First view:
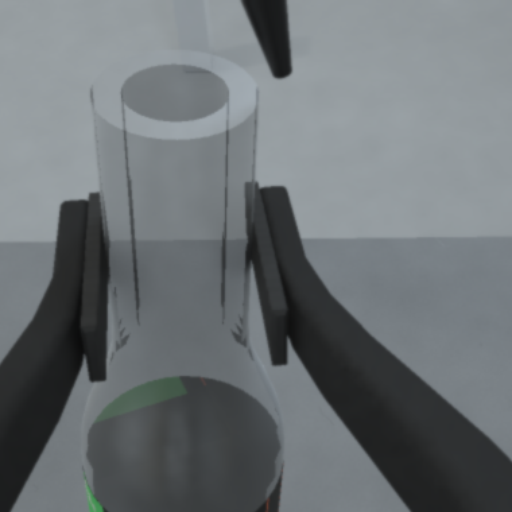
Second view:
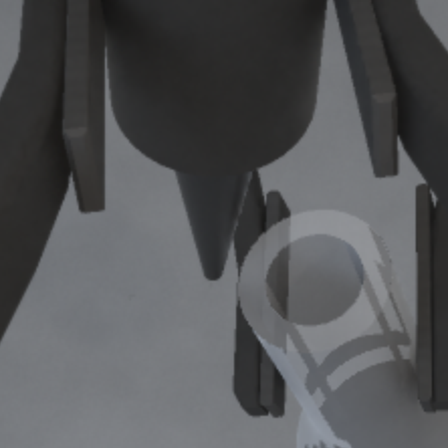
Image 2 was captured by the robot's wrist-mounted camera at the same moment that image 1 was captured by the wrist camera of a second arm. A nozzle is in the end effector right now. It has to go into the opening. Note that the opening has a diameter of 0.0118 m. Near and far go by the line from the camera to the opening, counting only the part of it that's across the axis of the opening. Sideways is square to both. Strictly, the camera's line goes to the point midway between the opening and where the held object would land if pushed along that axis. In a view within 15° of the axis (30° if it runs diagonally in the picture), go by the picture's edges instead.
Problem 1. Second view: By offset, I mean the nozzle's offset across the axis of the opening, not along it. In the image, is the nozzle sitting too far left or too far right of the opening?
Left
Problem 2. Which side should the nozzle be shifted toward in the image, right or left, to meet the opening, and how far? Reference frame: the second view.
Right, 9.8 mm
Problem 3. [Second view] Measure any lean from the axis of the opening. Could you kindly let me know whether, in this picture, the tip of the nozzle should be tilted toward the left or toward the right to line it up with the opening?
The tip should be tilted toward the right.
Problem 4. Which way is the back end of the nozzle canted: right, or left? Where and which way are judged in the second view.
It's canted right.
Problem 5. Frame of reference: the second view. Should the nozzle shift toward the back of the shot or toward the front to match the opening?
Toward the front
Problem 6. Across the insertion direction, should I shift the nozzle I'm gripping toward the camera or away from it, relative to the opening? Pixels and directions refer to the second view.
I should shift it toward the camera.
